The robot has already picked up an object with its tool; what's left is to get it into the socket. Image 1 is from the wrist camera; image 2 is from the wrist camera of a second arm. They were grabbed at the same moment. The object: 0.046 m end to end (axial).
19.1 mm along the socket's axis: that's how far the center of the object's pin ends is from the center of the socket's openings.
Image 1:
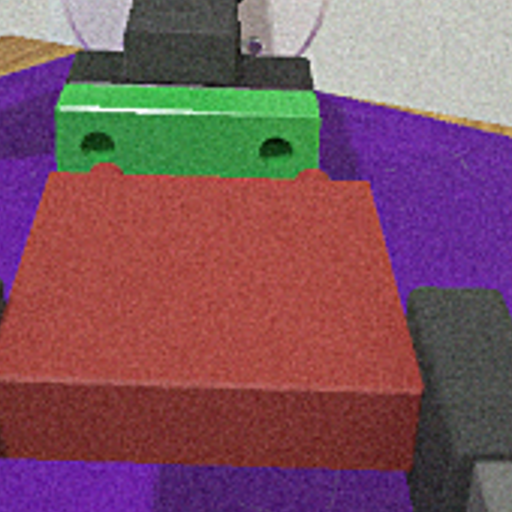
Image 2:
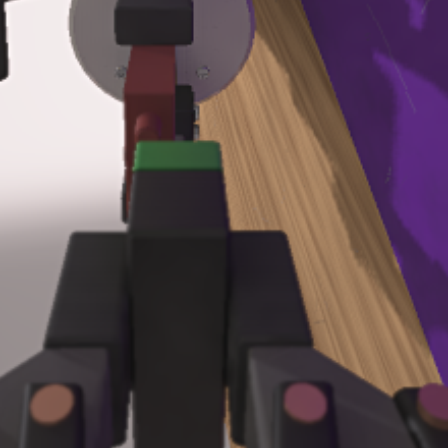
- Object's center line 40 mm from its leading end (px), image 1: (203, 384)
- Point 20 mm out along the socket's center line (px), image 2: (178, 183)
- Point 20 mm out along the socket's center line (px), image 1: (180, 218)
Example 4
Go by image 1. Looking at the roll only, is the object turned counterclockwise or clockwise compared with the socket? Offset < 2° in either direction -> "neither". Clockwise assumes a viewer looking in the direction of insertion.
neither
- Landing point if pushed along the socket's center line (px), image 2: (143, 265)
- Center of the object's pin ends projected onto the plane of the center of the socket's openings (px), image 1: (211, 116)
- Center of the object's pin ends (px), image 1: (209, 179)
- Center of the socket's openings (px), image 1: (186, 149)
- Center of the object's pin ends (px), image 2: (148, 202)
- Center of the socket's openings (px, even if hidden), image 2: (178, 247)
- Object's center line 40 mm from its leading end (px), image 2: (155, 113)
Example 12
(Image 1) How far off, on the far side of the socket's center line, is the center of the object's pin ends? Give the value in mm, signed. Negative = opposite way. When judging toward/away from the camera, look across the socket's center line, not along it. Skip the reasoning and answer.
-6.5
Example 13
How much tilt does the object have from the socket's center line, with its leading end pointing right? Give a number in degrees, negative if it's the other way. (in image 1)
0
